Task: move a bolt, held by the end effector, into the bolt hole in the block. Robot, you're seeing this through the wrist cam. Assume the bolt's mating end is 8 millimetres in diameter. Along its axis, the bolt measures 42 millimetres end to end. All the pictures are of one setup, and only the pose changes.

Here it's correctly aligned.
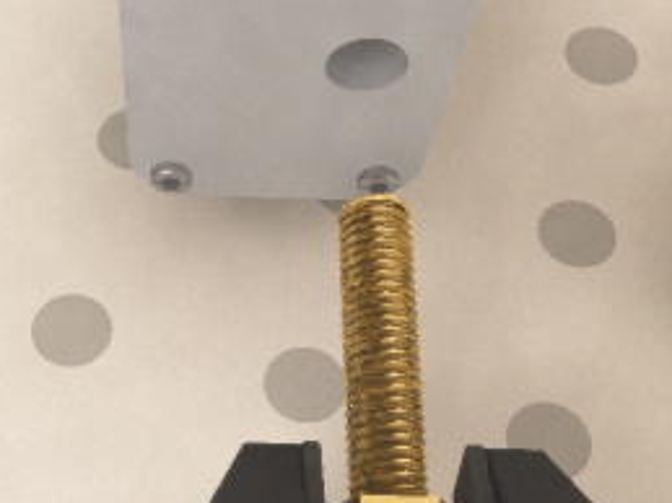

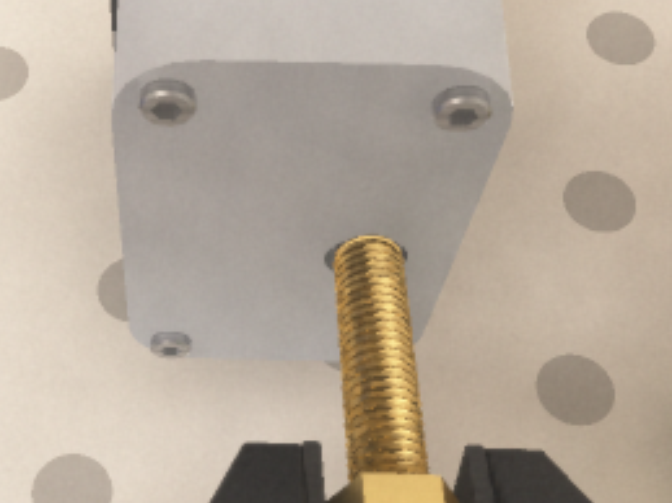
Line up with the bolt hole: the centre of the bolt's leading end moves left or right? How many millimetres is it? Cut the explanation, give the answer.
0 mm
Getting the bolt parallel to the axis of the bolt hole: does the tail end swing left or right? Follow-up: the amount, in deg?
left, 2°
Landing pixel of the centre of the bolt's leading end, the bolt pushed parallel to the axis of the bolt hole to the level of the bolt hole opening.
(367, 249)
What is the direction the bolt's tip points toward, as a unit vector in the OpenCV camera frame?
[0.04, -0.76, 0.65]

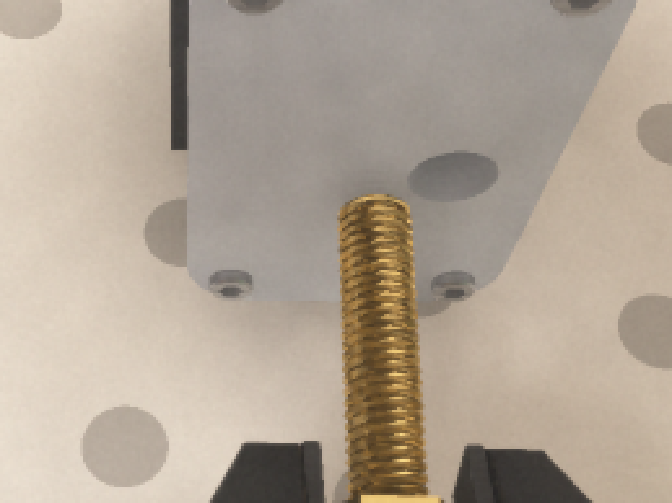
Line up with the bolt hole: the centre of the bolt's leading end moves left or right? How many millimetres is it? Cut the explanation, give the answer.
right, 9 mm
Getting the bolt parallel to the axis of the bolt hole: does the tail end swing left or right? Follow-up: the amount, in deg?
right, 1°
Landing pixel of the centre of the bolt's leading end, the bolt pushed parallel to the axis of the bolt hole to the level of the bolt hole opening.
(372, 195)
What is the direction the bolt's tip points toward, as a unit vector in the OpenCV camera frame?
[0.03, -0.91, 0.42]

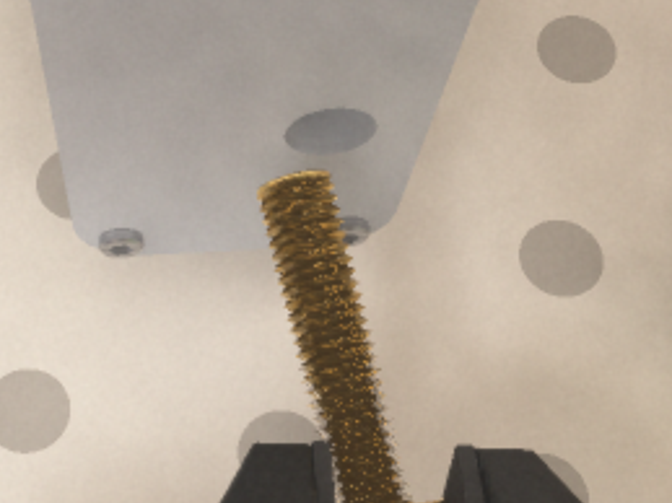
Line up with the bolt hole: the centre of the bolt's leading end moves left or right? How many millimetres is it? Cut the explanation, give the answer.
right, 4 mm
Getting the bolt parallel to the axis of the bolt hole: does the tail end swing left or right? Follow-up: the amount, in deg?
left, 8°
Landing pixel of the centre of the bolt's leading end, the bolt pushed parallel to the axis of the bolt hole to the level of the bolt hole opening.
(287, 130)
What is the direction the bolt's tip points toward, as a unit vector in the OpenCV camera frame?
[-0.23, -0.97, 0.11]

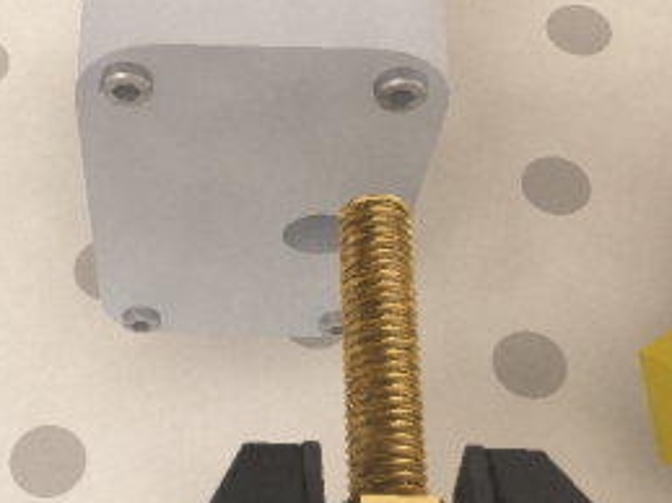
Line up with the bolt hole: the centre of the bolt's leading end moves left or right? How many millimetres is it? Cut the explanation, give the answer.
left, 6 mm
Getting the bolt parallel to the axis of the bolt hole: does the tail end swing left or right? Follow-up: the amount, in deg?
0°
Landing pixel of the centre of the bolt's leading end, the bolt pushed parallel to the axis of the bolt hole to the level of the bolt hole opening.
(371, 162)
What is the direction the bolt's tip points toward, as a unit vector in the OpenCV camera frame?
[0.03, -0.91, 0.42]
